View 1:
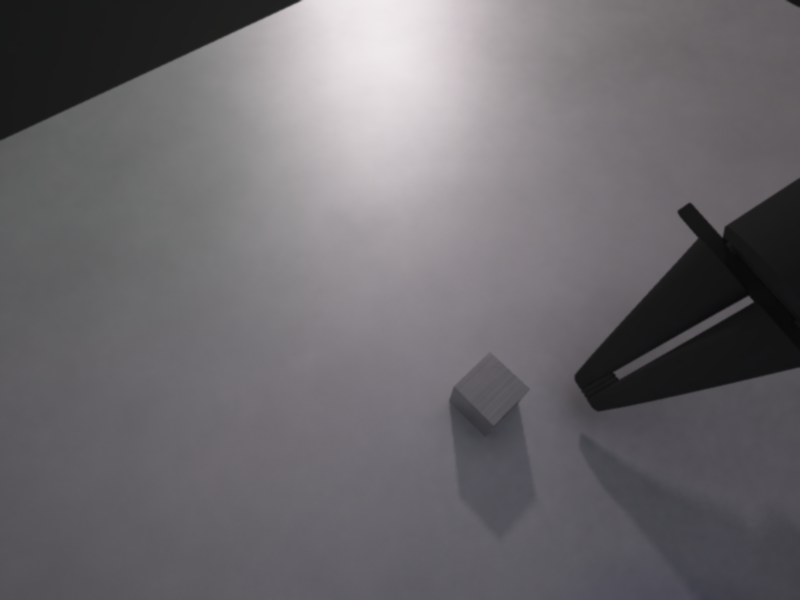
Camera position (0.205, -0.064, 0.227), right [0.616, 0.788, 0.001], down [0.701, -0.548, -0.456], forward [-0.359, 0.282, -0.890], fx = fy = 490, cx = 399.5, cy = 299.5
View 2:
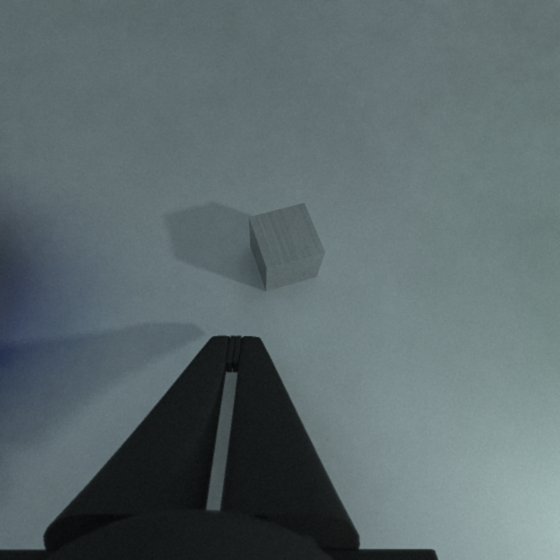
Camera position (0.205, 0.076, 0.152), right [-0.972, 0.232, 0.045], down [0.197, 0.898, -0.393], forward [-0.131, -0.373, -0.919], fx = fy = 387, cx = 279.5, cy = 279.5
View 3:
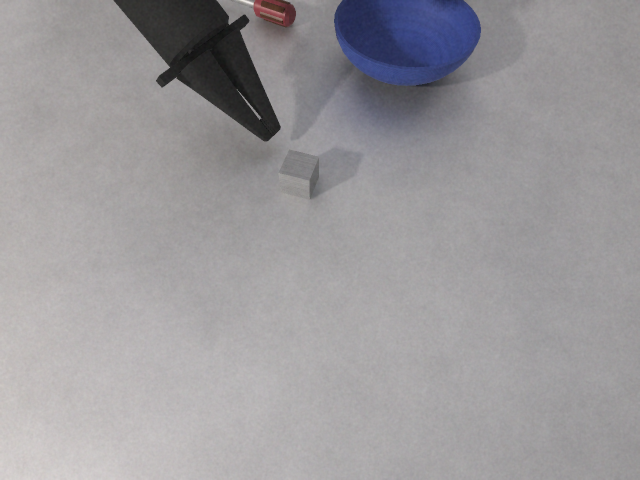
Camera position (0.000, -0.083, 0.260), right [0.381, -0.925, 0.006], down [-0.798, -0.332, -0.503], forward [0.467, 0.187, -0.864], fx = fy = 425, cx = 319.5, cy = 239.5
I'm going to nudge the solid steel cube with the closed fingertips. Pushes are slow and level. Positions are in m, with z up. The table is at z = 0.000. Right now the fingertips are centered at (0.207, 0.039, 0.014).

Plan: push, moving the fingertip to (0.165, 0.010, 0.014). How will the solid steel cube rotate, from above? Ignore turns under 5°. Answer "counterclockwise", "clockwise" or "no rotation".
counterclockwise

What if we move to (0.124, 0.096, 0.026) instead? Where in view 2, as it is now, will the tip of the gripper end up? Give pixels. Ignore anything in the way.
(535, 447)
